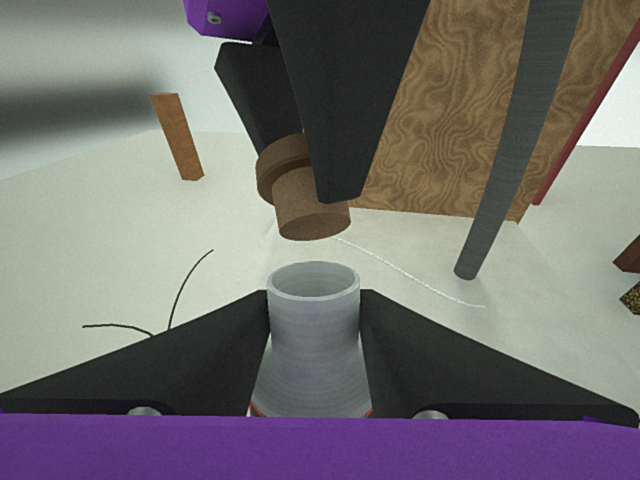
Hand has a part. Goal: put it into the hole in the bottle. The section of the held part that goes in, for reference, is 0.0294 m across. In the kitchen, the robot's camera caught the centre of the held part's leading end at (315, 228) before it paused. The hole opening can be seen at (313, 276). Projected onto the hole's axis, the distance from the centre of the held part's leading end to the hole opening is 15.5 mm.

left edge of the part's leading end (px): (279, 233)
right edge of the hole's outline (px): (354, 275)
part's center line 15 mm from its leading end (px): (309, 194)
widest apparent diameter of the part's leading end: 73 px
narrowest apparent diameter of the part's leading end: 26 px
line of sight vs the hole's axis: 66°
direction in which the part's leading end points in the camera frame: [0.16, 0.94, -0.31]
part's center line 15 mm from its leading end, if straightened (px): (314, 189)
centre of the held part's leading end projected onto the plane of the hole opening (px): (316, 266)

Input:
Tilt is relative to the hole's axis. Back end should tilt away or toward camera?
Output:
toward

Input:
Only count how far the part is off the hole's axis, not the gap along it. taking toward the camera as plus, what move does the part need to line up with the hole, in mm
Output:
+10 mm

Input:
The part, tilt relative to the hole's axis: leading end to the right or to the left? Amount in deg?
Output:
7° right

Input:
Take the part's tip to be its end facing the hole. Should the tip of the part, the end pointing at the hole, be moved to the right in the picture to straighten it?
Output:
No

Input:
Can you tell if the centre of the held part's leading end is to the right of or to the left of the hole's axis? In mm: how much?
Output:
1 mm right
